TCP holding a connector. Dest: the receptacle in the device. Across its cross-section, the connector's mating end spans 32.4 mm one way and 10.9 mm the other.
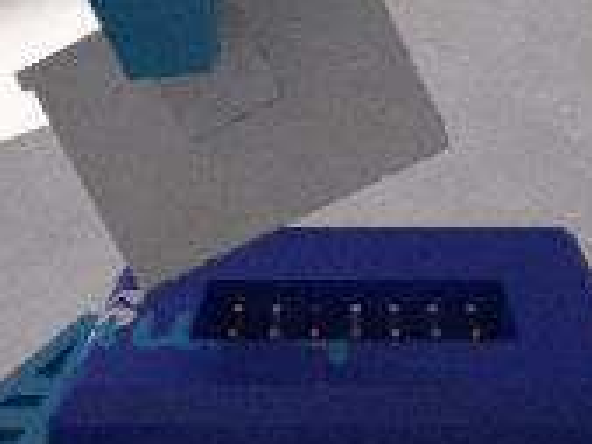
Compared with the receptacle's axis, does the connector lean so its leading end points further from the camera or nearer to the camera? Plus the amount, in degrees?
15 degrees nearer

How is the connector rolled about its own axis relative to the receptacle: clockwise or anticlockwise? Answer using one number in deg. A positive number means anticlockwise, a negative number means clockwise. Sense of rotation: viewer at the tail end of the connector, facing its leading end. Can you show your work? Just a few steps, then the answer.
Across its leading end, its midline runs from (160, 274) to (448, 136)
Matched to the receptacle, that would run from (159, 275) to (448, 135)
So it's rolled about 1° clockwise
Final answer: -1

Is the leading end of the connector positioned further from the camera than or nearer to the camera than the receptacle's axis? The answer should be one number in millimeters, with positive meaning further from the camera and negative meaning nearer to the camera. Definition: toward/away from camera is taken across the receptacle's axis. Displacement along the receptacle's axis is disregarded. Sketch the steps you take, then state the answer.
Leading end at (301, 207), receptacle at (355, 307)
Gap along the axis ≈ 12.2 mm
Pushed straight in, it lands at (303, 312)
Its miss has a component of 3.4 px nearer to the camera
Scale that way ≈ 5.49 px/mm
Offset = 3.4 / 5.49 = 0.6 mm
Final answer: -0.6

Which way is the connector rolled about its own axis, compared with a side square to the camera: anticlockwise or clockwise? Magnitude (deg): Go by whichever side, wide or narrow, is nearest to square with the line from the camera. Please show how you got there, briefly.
Across its leading end, its midline runs from (160, 274) to (448, 136)
Square to the camera, that would run from (152, 286) to (442, 131)
So it's rolled about 13° clockwise
Final answer: 13 degrees clockwise

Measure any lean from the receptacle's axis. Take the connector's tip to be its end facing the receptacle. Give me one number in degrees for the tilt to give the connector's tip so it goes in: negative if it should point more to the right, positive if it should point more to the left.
+26°
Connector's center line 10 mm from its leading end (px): (254, 117)
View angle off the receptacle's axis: 56 degrees
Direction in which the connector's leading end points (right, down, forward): [0.45, 0.89, 0.09]
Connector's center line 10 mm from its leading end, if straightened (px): (298, 112)
